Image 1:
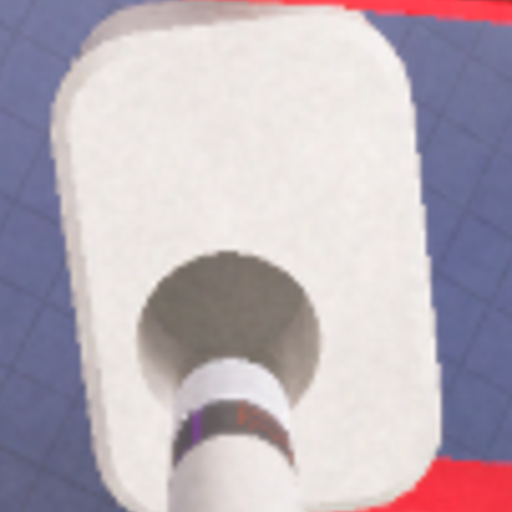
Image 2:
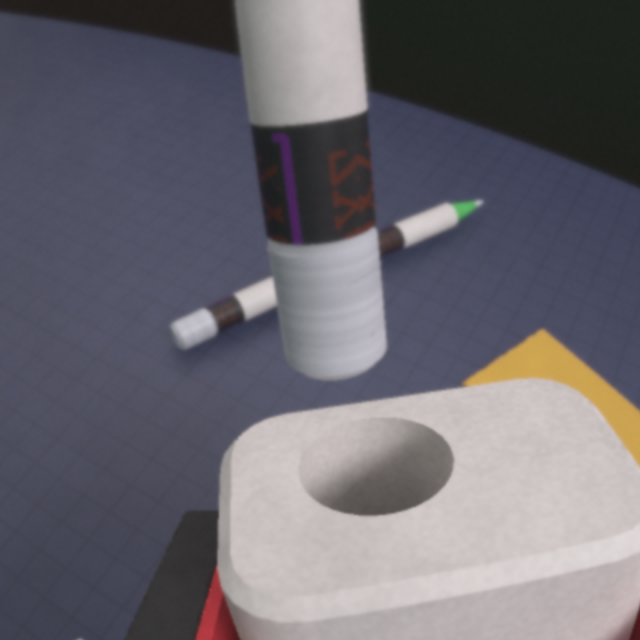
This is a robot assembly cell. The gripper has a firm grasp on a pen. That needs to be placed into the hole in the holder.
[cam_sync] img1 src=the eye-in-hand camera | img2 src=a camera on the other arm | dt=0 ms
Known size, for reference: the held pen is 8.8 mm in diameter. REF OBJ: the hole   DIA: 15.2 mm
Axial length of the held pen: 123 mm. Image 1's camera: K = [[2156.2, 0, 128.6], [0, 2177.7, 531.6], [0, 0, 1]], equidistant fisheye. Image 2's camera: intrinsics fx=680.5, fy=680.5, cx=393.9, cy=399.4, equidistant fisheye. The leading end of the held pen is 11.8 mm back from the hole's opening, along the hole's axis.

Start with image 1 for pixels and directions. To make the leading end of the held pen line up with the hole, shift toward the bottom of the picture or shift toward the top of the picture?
up

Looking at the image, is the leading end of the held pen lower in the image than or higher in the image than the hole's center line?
lower
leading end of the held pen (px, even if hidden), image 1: (230, 412)
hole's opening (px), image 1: (228, 343)
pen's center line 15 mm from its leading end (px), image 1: (232, 470)
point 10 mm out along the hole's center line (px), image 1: (230, 373)
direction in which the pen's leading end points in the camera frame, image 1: [0.04, -0.32, 0.95]
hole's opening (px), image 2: (375, 462)
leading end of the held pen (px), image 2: (337, 359)
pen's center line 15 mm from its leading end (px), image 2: (317, 193)
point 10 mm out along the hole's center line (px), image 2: (367, 374)
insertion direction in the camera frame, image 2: [0.06, 0.83, 0.55]
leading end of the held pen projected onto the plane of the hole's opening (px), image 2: (349, 464)
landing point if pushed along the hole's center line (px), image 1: (228, 374)
